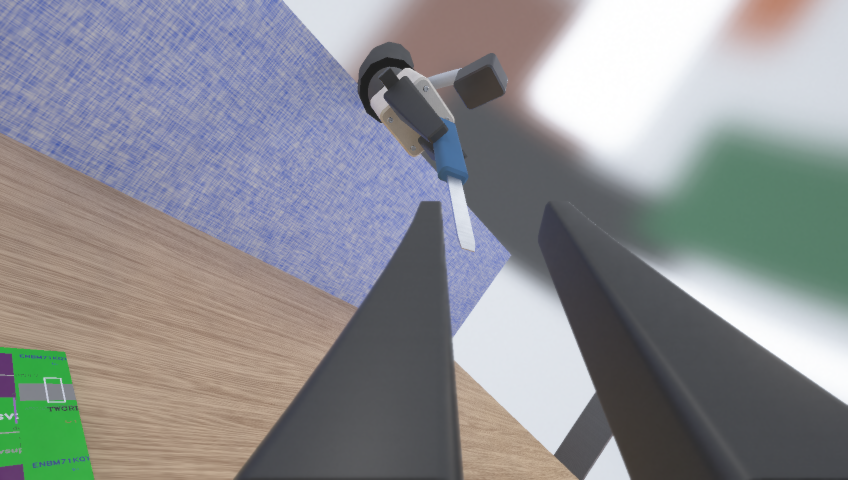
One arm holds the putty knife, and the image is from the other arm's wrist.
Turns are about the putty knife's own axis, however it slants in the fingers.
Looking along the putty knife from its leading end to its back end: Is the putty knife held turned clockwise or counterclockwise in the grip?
Counterclockwise
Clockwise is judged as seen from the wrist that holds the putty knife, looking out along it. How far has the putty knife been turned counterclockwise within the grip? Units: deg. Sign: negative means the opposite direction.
-30
